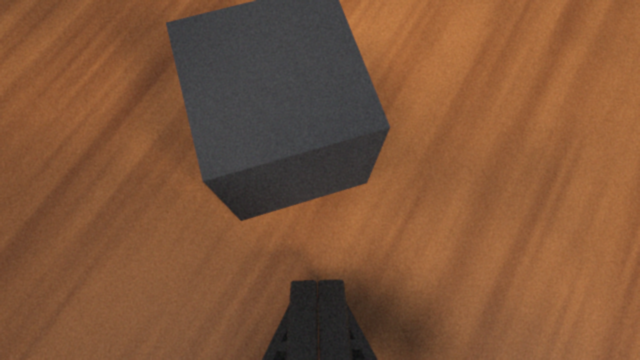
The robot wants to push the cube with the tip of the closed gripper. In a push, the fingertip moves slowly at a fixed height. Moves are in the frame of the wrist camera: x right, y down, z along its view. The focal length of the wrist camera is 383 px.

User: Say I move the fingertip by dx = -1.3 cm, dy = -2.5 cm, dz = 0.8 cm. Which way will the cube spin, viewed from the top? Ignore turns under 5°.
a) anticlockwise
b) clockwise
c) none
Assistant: b

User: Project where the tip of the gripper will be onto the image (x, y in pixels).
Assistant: (266, 189)

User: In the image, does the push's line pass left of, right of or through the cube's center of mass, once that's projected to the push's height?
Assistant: Left of it

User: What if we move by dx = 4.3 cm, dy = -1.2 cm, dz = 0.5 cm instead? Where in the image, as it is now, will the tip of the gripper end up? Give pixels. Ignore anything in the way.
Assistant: (495, 244)

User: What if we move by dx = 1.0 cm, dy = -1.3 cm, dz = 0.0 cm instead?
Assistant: (359, 242)
